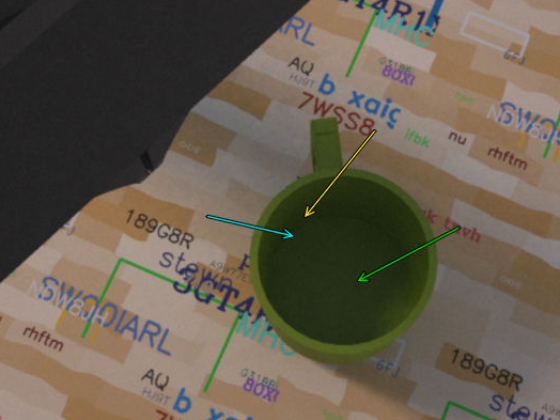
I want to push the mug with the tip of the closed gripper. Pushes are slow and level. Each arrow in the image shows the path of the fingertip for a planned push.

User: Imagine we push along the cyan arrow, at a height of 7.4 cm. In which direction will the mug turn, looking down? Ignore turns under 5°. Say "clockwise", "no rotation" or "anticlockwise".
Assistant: no rotation
